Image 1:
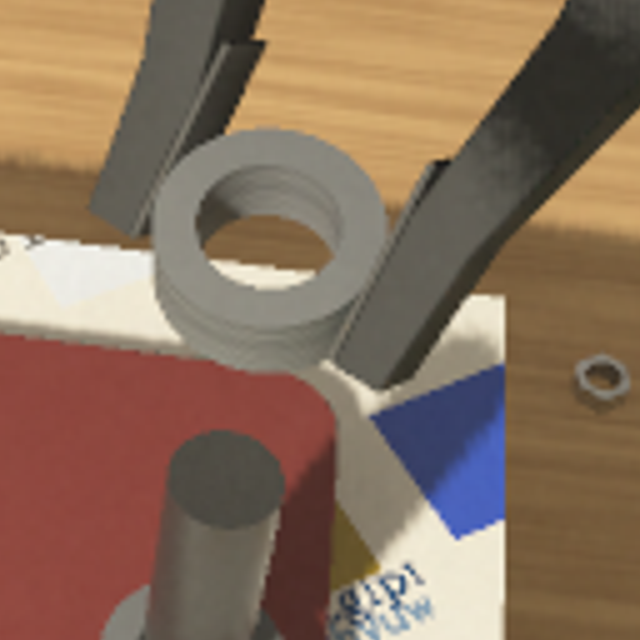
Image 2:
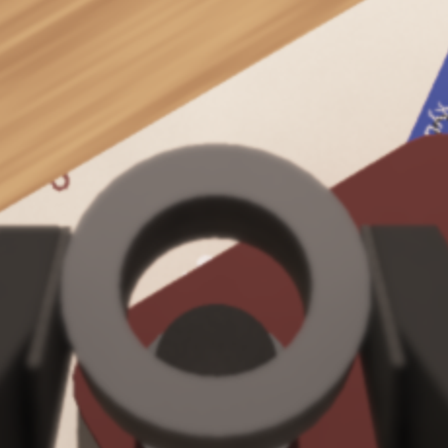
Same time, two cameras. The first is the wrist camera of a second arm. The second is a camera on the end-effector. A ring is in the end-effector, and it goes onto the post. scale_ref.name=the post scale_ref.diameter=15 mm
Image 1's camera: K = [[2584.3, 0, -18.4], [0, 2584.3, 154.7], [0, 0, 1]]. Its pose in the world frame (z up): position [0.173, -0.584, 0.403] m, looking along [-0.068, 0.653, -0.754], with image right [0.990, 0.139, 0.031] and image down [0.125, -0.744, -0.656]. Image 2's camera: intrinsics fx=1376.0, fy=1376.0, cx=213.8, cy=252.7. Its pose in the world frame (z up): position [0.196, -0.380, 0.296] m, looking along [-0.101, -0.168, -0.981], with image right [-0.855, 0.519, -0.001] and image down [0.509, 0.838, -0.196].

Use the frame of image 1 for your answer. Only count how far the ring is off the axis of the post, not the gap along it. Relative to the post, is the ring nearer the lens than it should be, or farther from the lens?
Farther
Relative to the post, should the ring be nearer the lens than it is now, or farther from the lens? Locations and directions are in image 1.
Nearer
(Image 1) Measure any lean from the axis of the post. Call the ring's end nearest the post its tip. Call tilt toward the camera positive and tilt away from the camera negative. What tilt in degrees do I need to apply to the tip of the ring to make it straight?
+8°
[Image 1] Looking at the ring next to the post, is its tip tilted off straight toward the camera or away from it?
Its tip is tilted off away from the camera.
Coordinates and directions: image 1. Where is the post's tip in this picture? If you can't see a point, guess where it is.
[225, 479]
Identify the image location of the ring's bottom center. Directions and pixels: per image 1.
[266, 274]
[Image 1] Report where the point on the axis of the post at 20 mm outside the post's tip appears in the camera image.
[242, 386]
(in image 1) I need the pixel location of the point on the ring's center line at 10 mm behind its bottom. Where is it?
[268, 228]
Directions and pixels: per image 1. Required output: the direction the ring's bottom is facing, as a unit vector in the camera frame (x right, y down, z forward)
[0.07, 0.56, 0.83]
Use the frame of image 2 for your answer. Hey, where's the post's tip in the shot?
[215, 364]
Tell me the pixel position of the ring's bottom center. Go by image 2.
[215, 322]
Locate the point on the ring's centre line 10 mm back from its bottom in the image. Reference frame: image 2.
[215, 286]
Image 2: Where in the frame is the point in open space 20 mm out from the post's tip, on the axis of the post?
[215, 343]
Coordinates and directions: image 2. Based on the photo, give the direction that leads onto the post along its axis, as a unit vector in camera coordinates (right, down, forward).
[0.00, 0.20, 0.98]
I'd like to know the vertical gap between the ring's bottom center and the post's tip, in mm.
40.9 mm
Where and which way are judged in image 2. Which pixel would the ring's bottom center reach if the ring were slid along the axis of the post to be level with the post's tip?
[215, 371]
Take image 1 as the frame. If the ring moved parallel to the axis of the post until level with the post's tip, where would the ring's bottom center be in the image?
[229, 474]
